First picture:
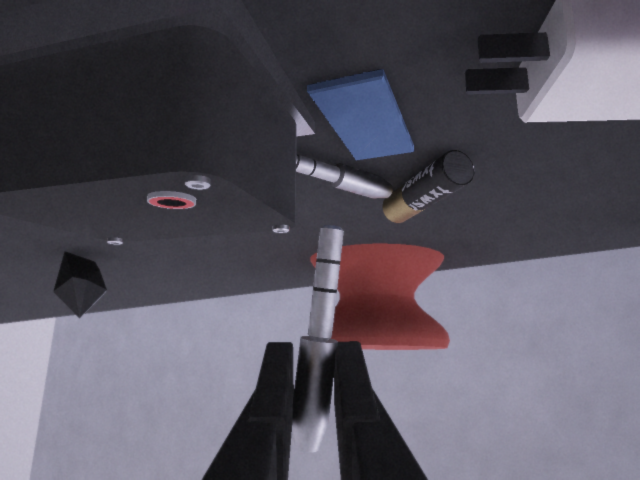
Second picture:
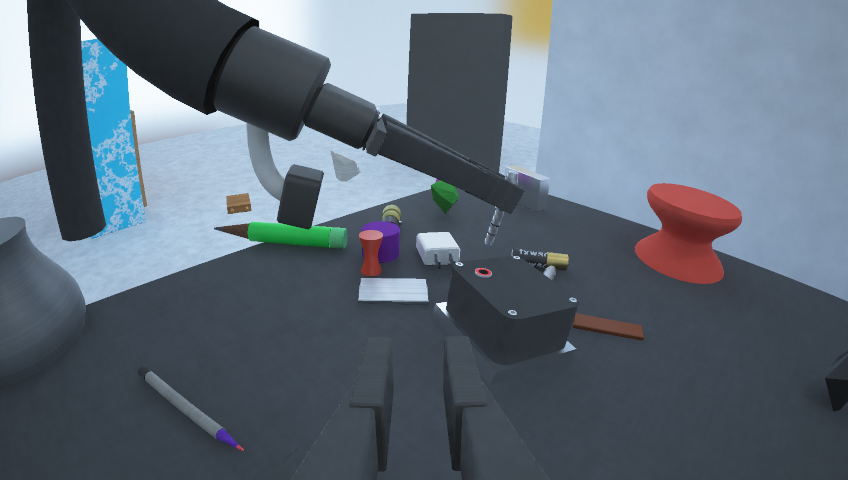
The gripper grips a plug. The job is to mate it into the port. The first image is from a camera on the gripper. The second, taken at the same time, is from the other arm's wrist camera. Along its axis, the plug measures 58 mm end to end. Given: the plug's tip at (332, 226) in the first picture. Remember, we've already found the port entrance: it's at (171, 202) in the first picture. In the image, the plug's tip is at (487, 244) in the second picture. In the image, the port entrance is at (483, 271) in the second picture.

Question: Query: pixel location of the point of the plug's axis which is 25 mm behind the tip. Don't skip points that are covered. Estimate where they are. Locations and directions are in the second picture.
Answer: (498, 214)
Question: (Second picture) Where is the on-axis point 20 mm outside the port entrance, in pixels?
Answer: (488, 243)
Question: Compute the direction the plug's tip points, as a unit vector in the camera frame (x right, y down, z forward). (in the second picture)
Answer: [-0.25, 0.84, 0.47]
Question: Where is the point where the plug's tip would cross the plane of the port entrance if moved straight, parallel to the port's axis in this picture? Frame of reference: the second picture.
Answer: (487, 247)
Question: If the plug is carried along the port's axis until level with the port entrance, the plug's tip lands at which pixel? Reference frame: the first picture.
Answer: (332, 215)
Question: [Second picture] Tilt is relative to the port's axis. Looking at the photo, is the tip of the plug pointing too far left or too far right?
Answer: It's pointing too far left.
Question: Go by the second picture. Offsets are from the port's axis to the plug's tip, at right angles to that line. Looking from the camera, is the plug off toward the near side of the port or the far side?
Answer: Far side
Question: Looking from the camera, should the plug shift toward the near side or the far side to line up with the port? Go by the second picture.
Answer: Near side
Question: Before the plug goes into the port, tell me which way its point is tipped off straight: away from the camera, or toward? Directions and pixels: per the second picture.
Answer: Away
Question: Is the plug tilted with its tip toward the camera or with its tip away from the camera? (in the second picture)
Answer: It's tilted 4° with its tip away from the camera.
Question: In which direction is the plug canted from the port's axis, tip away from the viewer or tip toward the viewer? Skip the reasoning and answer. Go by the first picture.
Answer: Toward
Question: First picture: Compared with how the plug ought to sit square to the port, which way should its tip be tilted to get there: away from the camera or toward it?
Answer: Away from the camera
